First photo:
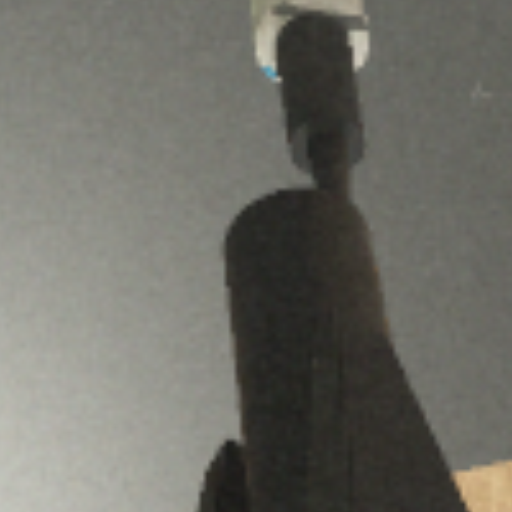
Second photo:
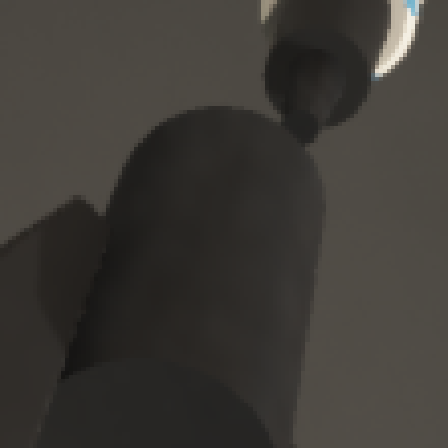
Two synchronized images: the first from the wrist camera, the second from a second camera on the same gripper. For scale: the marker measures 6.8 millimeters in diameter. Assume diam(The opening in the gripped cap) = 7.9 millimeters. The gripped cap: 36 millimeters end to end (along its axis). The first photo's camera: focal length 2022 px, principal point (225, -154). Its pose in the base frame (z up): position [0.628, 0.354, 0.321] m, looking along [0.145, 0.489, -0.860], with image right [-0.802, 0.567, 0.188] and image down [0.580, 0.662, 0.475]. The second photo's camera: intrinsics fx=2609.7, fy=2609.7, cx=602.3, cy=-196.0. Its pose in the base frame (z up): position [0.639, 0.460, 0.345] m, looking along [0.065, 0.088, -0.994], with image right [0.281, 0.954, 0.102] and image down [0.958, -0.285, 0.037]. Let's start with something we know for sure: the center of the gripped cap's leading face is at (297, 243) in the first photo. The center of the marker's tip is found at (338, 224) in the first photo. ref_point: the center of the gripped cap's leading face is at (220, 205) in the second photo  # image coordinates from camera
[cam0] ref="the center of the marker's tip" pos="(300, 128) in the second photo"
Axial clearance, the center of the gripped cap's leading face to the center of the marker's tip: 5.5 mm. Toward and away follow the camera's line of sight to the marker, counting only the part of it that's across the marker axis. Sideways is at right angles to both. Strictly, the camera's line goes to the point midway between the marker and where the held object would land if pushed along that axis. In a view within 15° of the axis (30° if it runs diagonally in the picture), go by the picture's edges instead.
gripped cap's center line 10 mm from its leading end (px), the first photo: (311, 339)
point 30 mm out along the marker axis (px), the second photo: (232, 331)
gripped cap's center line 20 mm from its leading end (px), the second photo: (182, 342)
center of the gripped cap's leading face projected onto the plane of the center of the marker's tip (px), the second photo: (233, 173)
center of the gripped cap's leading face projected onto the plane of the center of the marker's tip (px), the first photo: (291, 197)
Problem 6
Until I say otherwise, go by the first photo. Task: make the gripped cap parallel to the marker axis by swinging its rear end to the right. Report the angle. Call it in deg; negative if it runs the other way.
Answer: -1
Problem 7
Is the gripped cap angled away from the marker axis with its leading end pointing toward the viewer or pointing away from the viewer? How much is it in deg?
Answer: 2 degrees toward
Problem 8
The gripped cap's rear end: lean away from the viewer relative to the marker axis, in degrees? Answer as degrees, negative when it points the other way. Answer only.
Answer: 2
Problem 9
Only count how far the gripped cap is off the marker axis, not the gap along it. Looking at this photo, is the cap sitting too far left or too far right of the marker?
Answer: It's sitting too far left.
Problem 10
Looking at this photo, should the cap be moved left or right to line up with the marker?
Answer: It should be moved right.
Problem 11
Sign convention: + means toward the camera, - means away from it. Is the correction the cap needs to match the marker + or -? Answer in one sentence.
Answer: The correction is -.
